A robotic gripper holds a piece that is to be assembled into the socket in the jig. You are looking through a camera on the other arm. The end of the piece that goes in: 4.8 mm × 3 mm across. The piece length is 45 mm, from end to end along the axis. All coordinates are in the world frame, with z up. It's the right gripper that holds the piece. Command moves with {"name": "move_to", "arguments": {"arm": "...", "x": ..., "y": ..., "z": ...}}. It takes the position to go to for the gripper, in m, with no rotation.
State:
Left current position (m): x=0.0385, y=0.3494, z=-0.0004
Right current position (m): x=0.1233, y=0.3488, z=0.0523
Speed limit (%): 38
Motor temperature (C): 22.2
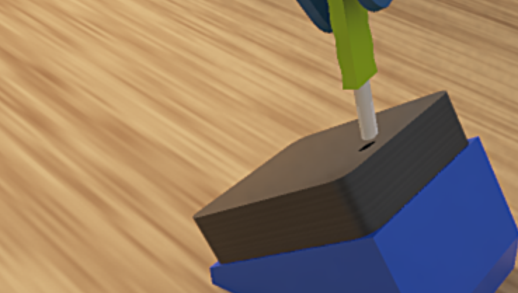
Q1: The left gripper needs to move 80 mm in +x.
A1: {"name": "move_to", "arguments": {"arm": "left", "x": 0.1185, "y": 0.3494, "z": -0.0004}}
